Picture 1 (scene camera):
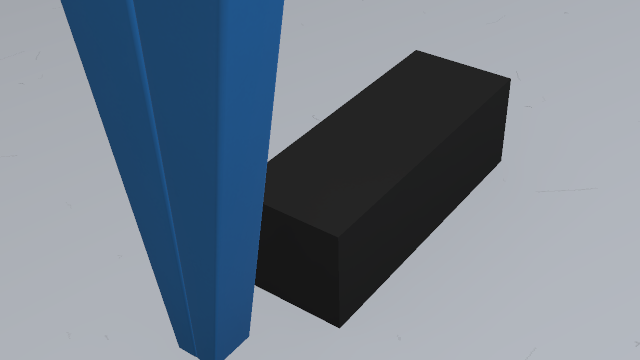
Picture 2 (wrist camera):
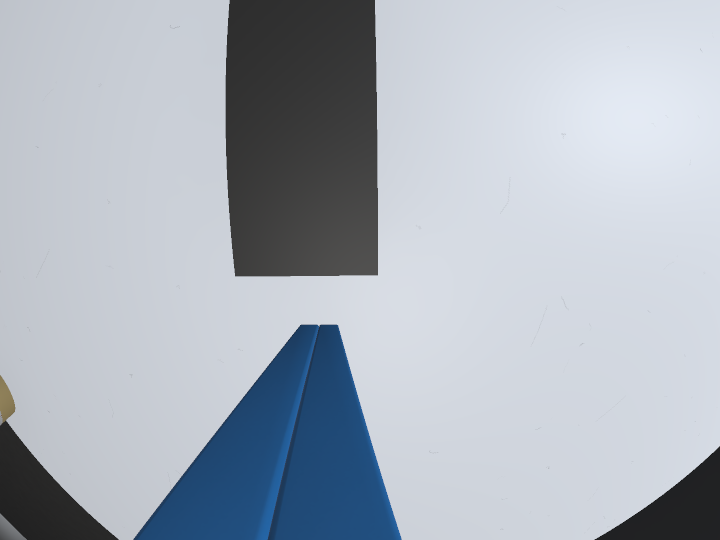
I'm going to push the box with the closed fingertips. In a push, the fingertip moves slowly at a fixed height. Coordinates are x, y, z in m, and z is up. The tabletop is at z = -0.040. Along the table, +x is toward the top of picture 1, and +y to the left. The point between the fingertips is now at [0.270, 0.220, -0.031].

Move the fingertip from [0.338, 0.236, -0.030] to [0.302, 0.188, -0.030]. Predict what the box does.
It slides, and turns counterclockwise by about 30° (seen from above).
